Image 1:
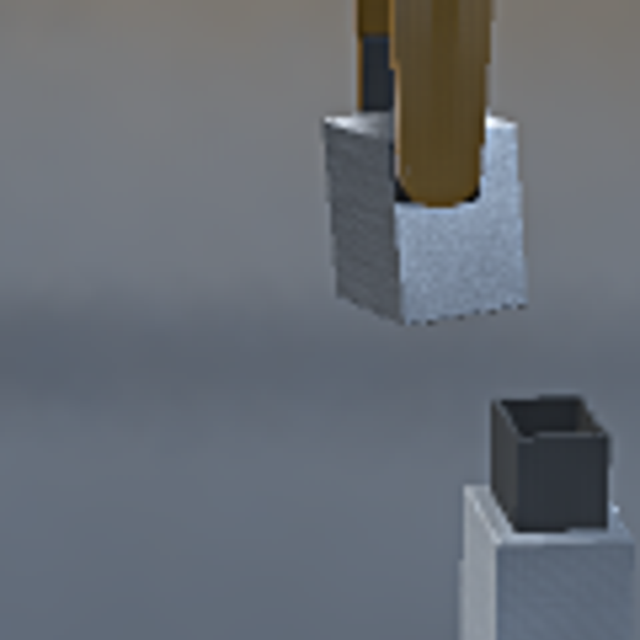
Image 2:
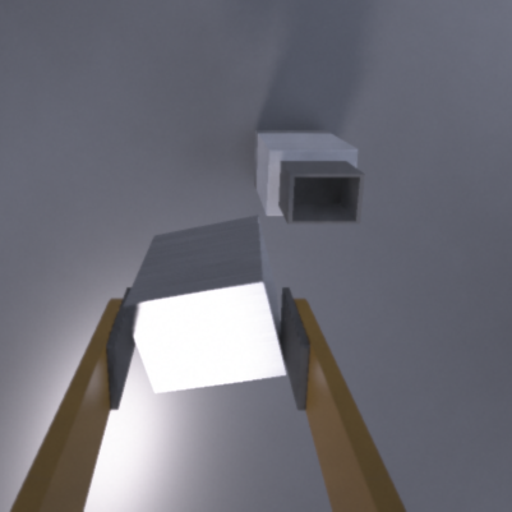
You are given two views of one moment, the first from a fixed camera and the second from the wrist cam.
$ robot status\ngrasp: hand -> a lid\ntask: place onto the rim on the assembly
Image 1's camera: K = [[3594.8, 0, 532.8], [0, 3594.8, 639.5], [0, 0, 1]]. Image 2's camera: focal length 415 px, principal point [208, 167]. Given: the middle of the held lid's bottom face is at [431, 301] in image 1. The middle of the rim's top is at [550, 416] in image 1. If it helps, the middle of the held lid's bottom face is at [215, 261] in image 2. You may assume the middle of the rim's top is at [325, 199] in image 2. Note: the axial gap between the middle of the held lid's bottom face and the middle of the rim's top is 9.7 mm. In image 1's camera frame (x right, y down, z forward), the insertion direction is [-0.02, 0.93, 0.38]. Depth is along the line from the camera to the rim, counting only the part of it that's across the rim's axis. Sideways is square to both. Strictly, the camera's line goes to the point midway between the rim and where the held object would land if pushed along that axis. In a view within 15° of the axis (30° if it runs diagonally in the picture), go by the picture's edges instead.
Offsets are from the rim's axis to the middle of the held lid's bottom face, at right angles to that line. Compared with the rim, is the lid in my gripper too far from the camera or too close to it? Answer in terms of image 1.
It's too far from the camera.
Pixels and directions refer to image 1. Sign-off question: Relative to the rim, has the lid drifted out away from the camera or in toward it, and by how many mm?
Out away from the camera, 26.2 mm
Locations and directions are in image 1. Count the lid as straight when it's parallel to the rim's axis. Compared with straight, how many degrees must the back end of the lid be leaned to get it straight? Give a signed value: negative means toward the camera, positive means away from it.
-4°
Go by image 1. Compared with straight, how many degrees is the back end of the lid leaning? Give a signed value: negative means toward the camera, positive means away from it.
+4°
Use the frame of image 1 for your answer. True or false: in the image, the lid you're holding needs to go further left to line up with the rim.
False
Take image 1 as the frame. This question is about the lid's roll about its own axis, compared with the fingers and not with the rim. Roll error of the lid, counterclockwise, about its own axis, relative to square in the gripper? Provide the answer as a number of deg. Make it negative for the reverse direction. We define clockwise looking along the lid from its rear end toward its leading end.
+15
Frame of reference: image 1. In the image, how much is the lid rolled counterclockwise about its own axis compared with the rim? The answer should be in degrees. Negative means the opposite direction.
+14
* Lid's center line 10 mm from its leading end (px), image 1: [426, 238]
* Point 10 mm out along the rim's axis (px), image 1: [552, 352]
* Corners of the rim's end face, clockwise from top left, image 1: [492, 397], [581, 394], [610, 435], [517, 439]
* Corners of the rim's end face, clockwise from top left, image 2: [290, 174], [364, 174], [360, 224], [287, 224]
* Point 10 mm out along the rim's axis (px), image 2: [337, 212]
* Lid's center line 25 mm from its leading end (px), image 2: [207, 329]
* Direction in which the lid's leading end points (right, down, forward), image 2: [0.08, -0.32, 0.95]
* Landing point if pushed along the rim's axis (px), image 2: [215, 244]
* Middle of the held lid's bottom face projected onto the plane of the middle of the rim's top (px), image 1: [430, 360]
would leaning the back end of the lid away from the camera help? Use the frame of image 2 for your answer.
no
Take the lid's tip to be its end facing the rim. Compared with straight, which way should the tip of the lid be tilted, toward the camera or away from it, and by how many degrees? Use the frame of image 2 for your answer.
Away from the camera, 2°
